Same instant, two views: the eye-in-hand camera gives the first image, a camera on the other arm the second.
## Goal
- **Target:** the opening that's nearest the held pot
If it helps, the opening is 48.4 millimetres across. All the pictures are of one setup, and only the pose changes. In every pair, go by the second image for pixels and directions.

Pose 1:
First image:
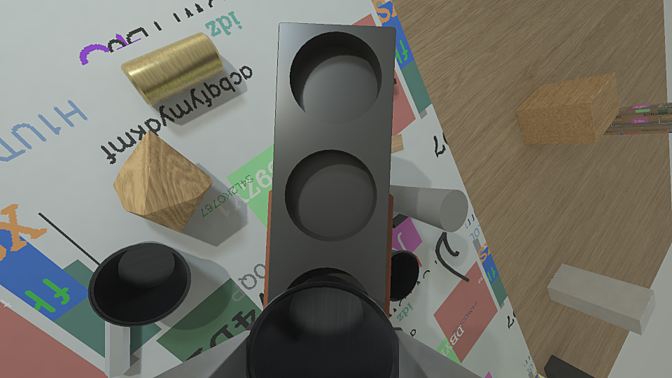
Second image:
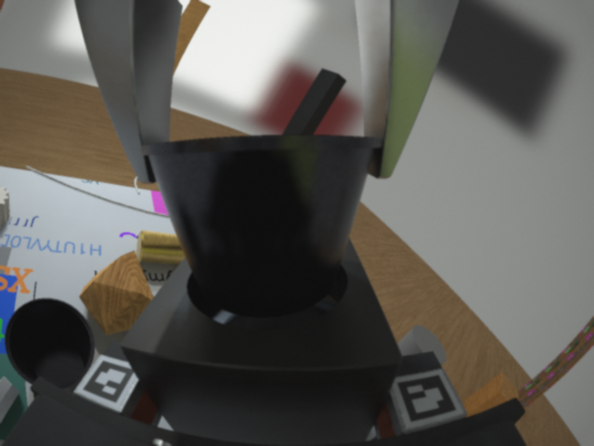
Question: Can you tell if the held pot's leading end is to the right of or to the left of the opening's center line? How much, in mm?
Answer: 0 mm
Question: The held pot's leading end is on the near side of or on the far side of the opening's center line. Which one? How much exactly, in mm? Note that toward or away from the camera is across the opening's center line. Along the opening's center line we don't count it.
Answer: 0 mm
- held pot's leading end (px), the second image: [266, 274]
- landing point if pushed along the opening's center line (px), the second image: [266, 274]
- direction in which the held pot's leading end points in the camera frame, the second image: [0.00, 0.94, 0.34]
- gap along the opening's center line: 0 mm

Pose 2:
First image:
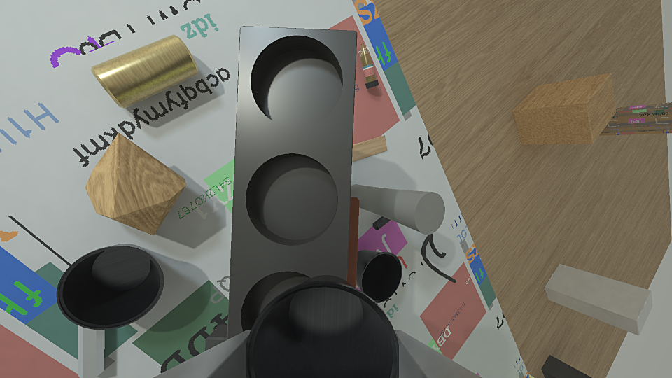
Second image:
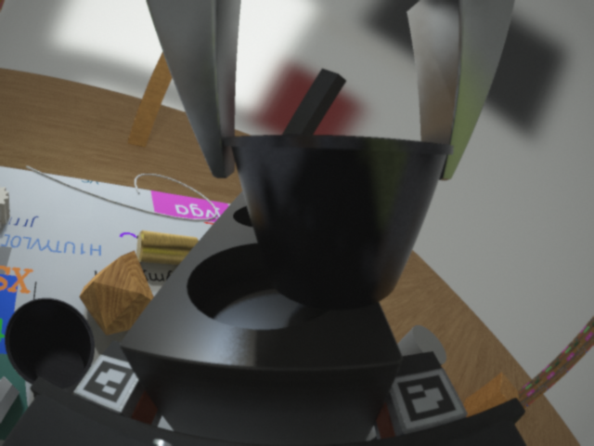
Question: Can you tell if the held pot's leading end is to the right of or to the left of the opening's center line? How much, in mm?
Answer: right, 20 mm
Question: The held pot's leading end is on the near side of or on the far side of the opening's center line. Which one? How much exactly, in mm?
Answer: far side, 3 mm
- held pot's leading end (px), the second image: [333, 269]
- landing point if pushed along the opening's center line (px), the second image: [332, 269]
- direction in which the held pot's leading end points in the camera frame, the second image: [0.00, 0.94, 0.34]
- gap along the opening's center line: 0 mm

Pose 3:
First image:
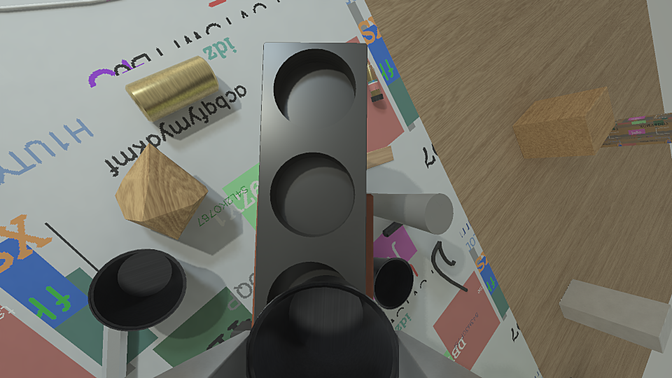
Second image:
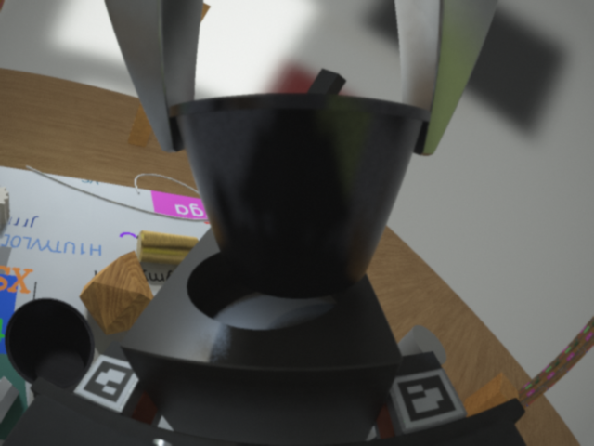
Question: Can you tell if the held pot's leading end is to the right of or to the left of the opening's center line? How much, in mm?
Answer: right, 9 mm
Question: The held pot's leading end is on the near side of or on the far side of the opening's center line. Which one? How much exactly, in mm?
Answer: near side, 2 mm
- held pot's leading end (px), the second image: [297, 252]
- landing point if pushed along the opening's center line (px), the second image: [297, 276]
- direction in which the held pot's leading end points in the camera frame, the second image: [-0.01, 0.91, 0.40]
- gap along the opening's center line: 8 mm

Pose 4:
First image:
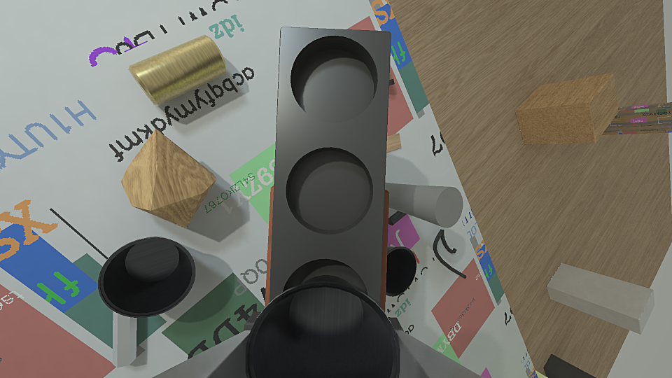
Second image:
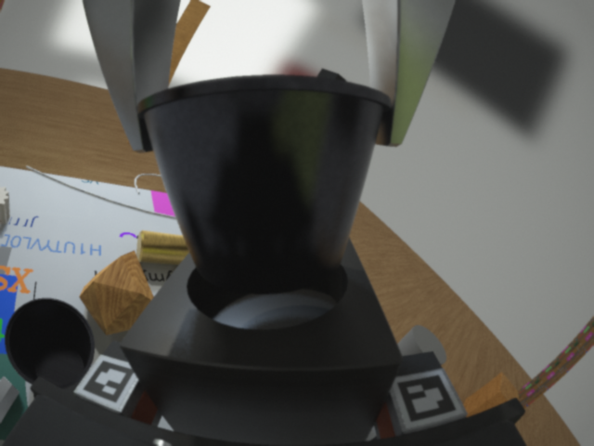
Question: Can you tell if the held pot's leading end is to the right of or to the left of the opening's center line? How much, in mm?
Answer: right, 1 mm
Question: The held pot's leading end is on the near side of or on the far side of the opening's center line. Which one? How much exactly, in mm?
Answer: near side, 2 mm
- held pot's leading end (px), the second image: [268, 252]
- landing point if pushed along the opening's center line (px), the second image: [269, 278]
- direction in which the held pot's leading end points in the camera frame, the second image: [0.00, 0.94, 0.34]
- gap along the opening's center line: 9 mm
